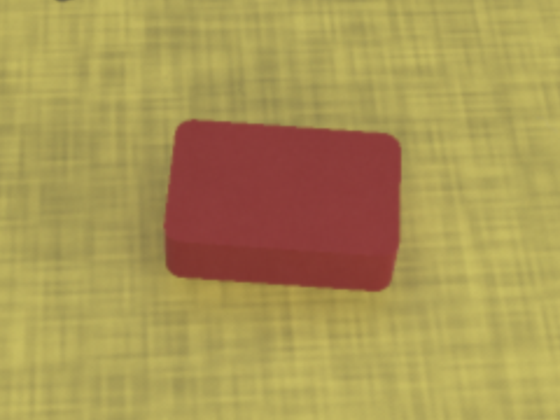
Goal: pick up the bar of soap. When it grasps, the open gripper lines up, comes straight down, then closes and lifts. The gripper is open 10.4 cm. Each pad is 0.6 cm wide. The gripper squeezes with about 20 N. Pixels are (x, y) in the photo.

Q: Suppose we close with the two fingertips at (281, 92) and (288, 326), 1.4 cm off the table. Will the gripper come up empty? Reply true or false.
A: false
